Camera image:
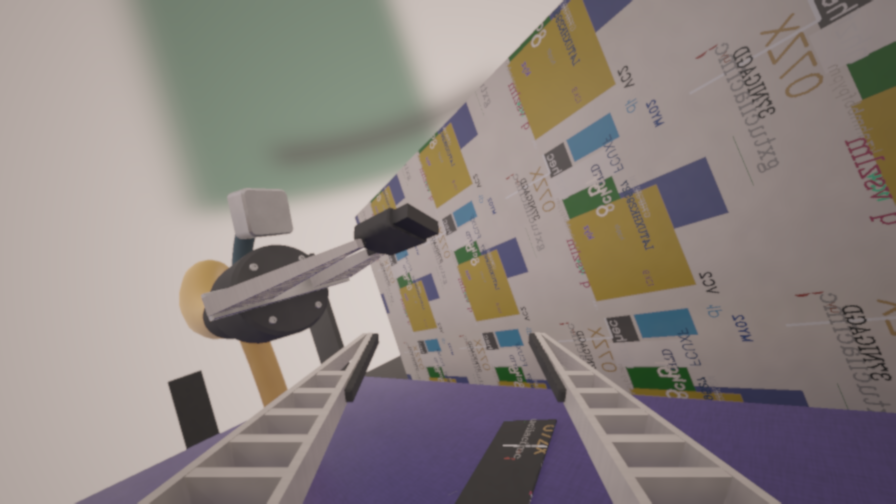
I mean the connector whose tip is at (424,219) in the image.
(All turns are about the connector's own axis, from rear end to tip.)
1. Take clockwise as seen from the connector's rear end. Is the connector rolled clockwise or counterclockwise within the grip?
Counterclockwise

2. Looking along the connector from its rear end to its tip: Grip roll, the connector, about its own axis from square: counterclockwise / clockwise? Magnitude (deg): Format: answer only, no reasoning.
Counterclockwise, 26.6°

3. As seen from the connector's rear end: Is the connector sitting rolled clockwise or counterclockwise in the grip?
Counterclockwise

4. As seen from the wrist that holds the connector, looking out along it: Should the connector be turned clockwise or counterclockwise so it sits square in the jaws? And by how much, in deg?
Clockwise, 26.6°
